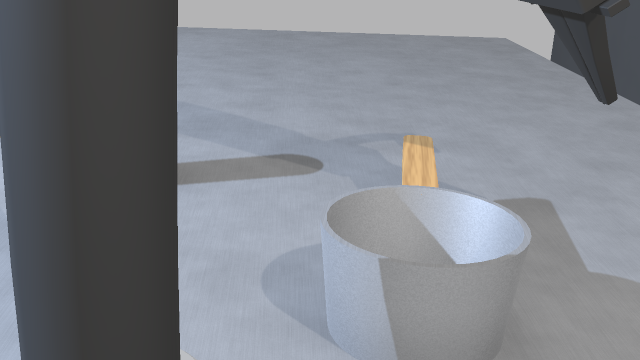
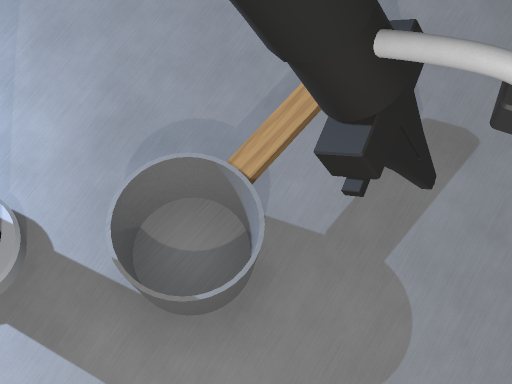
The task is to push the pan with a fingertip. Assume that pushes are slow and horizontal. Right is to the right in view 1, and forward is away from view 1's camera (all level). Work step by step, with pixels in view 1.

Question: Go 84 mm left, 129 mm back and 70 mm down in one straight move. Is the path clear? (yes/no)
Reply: Path of the gripper's tip: [608, 101] to [517, 289]
Height above the table: 111 mm to 42 mm
After 129 mm, a finger hits the pan at [525, 222].
Answer: no
